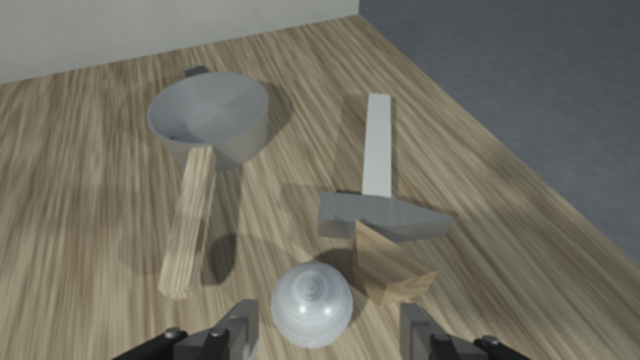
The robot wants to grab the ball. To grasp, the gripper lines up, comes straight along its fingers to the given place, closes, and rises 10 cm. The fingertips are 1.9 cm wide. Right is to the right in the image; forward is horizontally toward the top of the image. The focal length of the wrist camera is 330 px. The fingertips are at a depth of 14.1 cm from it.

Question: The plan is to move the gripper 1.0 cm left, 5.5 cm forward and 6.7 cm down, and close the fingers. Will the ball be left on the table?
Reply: Yes.

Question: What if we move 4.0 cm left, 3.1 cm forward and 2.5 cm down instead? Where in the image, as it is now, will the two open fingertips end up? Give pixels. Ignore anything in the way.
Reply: (200, 279) and (309, 281)

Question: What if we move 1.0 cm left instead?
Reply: (235, 324) and (375, 327)
